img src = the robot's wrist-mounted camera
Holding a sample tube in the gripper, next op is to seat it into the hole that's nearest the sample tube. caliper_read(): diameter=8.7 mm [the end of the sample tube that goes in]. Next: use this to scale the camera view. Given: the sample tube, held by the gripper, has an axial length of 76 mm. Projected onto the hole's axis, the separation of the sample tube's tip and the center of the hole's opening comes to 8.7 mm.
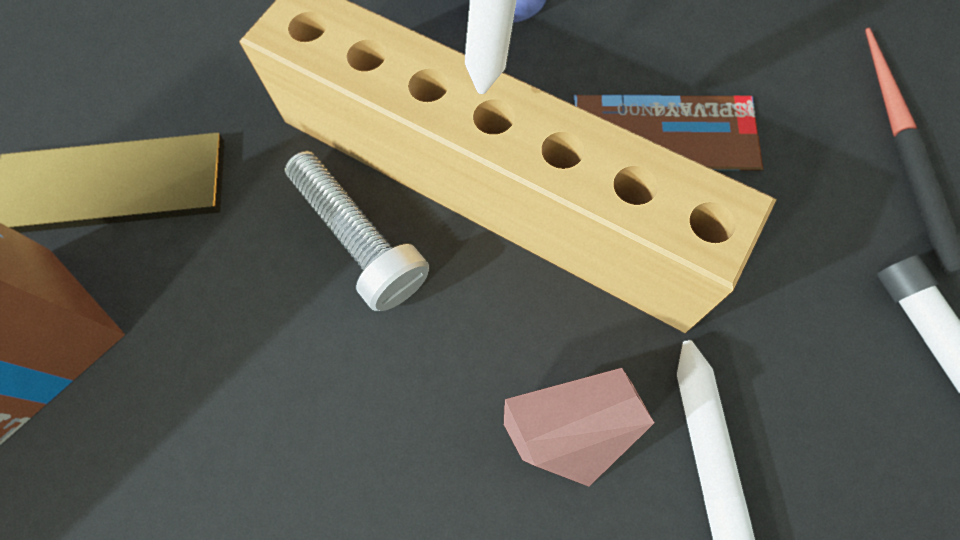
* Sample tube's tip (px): [481, 90]
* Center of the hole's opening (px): [493, 116]
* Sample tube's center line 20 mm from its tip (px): [491, 14]
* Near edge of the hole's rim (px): [494, 134]
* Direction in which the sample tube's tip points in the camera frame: [-0.09, 0.49, 0.87]
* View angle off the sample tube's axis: 46°
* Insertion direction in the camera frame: [0.03, 0.35, 0.94]
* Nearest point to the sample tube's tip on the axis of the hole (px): [493, 93]
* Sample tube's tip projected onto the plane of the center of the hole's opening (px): [482, 113]
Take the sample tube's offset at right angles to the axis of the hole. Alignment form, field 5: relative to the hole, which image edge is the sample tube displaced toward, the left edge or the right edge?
Left edge
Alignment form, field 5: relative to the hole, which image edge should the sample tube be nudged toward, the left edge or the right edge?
Right edge
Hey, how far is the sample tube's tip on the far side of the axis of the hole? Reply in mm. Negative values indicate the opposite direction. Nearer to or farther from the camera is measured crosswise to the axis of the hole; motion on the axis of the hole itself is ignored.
1
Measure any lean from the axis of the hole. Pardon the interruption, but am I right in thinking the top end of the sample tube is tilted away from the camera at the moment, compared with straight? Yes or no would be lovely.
Yes
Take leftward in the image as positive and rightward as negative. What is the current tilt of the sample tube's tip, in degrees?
7°
